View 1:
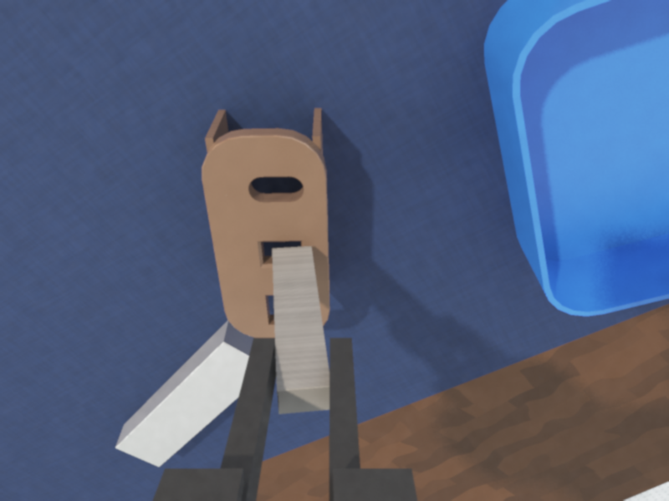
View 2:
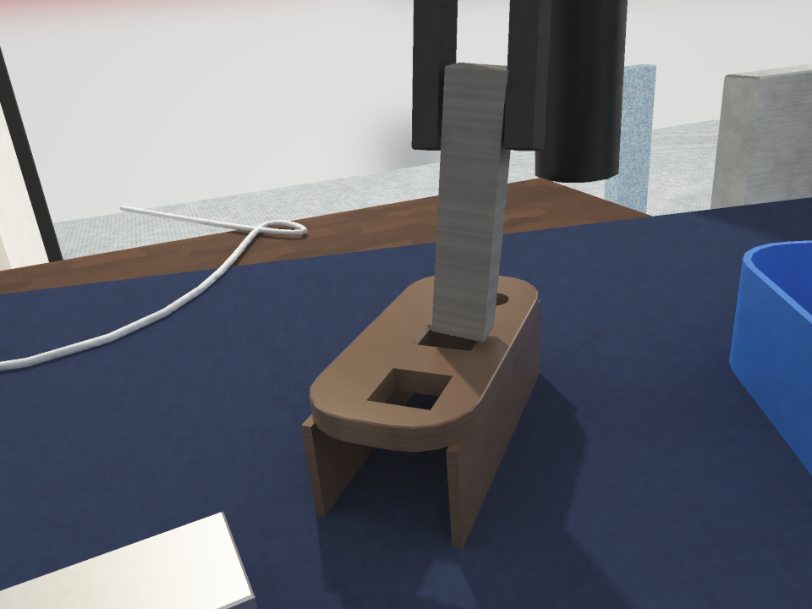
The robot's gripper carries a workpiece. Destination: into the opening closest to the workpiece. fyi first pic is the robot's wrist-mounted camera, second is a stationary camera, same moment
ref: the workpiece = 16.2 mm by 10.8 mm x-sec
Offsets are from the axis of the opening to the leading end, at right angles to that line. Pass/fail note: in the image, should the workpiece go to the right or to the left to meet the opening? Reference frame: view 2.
To the left
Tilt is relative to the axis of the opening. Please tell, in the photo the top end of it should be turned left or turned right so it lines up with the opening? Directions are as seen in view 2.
left
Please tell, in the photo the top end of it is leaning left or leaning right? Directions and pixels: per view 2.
right
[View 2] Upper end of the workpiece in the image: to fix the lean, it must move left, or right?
left
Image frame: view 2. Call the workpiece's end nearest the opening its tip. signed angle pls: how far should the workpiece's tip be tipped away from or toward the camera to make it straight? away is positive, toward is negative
-2°
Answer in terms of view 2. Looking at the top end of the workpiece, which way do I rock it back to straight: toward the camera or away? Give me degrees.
Away from the camera, 2°
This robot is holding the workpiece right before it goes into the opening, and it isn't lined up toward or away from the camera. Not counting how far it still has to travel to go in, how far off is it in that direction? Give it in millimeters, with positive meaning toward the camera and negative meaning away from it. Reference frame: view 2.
+1 mm
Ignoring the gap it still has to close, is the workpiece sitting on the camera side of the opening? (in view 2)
Yes
